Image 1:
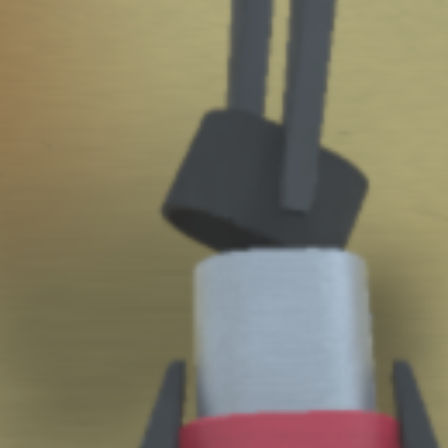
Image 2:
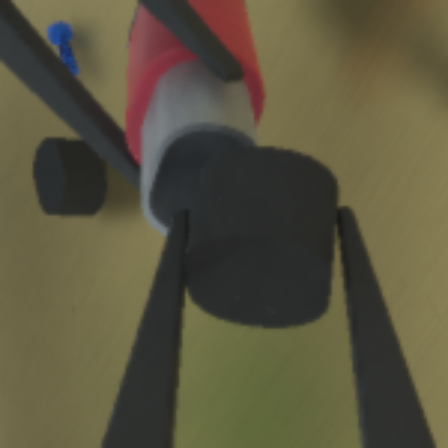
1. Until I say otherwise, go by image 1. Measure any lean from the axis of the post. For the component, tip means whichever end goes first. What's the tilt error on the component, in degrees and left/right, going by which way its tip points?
24° left
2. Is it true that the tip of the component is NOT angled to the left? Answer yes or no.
no
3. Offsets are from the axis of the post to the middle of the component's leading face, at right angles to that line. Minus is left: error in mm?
-5.1 mm
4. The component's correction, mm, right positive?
5.1 mm
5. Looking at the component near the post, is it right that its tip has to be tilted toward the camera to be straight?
Yes
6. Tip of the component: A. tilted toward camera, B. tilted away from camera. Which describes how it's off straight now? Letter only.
B
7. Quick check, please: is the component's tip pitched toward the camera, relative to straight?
No
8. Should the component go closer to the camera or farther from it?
Closer
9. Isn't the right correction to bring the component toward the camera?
Yes
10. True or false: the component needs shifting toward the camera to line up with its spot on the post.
True
